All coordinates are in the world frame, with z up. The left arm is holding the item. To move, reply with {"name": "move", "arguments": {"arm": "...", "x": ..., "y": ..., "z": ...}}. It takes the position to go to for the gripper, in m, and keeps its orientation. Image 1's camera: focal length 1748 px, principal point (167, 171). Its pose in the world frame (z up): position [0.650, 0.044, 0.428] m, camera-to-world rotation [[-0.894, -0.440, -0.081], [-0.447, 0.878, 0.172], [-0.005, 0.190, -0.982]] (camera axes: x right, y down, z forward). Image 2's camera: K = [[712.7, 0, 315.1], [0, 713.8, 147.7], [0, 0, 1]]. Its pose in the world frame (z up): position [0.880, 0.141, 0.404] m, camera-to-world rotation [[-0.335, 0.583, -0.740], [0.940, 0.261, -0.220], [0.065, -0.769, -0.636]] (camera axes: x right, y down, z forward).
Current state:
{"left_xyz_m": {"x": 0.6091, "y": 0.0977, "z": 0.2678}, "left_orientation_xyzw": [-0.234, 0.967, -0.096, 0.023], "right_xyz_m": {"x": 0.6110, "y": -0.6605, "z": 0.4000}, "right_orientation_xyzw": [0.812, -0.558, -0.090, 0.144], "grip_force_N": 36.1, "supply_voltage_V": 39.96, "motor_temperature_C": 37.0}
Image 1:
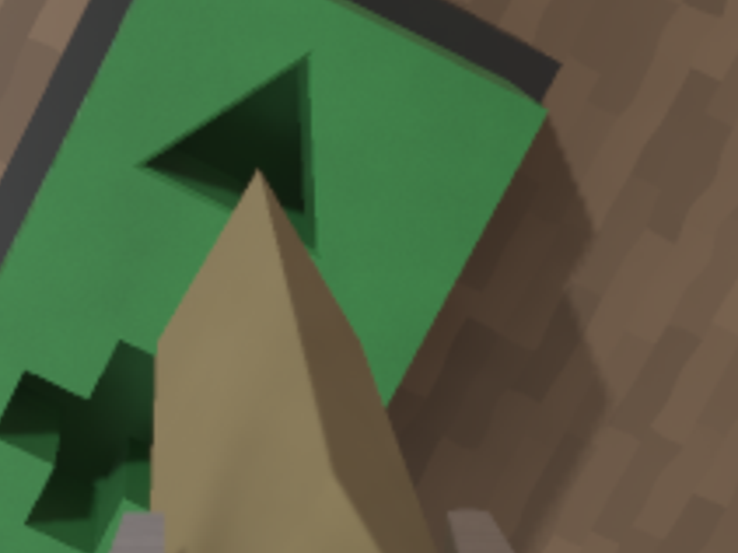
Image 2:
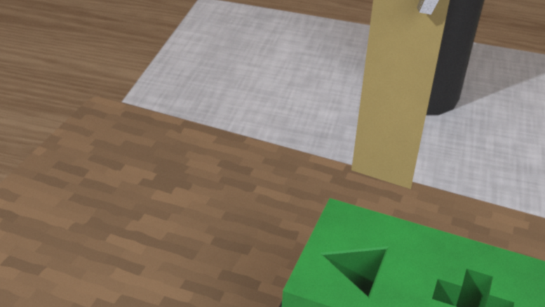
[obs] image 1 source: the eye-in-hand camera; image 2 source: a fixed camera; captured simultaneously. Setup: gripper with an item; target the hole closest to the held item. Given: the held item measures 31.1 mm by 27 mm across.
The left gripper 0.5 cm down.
{"name": "move", "arguments": {"arm": "left", "x": 0.6091, "y": 0.0977, "z": 0.2628}}
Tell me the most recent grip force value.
36.1 N
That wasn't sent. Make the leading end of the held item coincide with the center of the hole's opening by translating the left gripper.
{"name": "move", "arguments": {"arm": "left", "x": 0.6088, "y": 0.0917, "z": 0.1920}}
